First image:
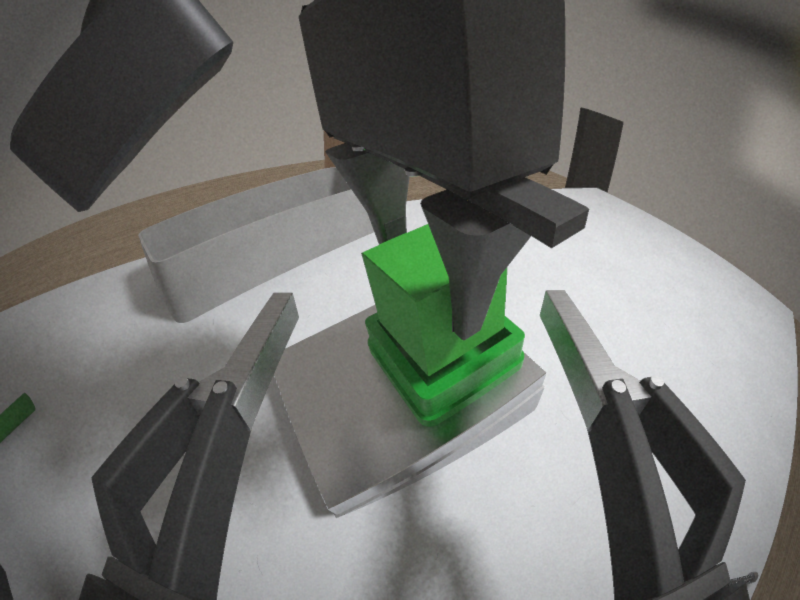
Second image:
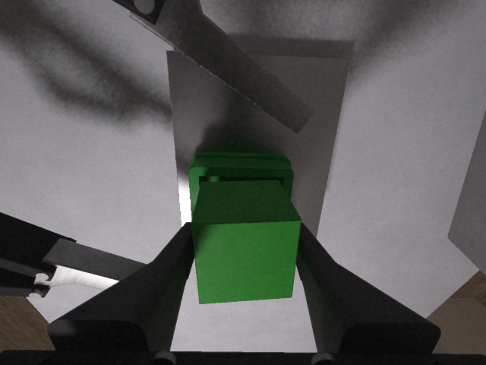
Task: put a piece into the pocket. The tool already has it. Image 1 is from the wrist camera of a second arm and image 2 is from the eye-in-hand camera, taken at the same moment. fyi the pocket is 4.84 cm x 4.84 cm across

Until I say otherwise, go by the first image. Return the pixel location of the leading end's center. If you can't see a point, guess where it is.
(440, 325)
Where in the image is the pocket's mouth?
(442, 327)
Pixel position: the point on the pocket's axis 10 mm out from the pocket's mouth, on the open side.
(441, 312)
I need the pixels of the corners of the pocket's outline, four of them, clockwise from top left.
(376, 320), (452, 282), (512, 333), (427, 386)
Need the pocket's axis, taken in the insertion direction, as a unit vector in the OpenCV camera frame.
[0.14, 0.73, 0.67]
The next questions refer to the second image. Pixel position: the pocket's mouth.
(240, 213)
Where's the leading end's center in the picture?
(240, 214)
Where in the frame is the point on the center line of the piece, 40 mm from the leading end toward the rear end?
(246, 262)
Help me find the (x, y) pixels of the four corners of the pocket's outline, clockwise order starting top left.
(198, 176), (284, 177), (276, 246), (202, 246)
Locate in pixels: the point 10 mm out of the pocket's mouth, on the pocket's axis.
(240, 223)
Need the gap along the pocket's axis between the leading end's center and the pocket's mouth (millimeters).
2 mm
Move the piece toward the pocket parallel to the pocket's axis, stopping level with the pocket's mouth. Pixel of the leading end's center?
(240, 212)
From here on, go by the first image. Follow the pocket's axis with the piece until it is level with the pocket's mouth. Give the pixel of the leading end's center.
(440, 328)
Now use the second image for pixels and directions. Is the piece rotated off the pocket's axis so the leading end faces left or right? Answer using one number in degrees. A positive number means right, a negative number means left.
-3
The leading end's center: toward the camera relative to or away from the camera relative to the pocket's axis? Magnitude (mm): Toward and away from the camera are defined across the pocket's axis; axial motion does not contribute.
Toward, 1 mm
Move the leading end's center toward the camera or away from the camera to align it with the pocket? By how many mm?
Away, 1 mm
